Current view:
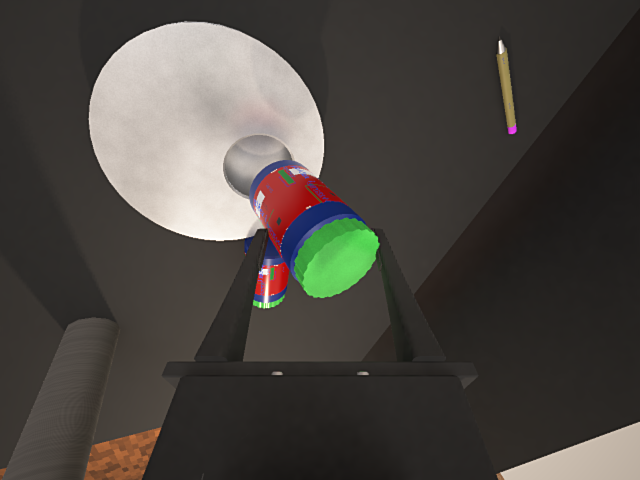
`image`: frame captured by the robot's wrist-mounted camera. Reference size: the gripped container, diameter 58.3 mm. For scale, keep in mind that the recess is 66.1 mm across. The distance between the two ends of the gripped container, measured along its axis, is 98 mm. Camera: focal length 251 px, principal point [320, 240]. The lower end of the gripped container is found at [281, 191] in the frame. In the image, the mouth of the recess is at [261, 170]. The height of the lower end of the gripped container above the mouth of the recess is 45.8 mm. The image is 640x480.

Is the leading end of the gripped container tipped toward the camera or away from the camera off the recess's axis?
toward

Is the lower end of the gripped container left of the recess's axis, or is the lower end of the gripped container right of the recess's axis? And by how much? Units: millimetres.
right, 10.0 mm

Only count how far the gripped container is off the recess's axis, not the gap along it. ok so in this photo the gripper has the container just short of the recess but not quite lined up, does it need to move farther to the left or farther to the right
farther to the left

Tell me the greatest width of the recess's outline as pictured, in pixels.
68 px

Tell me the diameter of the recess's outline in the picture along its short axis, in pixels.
63 px

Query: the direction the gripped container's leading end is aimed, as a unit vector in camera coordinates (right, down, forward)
[-0.48, -0.59, 0.64]

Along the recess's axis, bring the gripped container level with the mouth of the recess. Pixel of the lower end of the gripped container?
[271, 168]

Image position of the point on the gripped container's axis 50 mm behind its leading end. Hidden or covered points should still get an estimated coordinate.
[308, 223]

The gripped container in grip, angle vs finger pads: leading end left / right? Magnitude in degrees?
left, 29 degrees

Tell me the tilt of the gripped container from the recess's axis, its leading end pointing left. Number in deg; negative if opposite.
9

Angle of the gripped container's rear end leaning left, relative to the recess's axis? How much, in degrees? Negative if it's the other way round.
-9

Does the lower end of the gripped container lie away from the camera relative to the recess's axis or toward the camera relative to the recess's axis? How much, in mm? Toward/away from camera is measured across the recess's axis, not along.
away, 2.6 mm

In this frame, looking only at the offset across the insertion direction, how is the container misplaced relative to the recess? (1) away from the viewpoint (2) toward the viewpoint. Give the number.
1

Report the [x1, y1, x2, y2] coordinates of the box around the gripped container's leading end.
[250, 161, 309, 218]
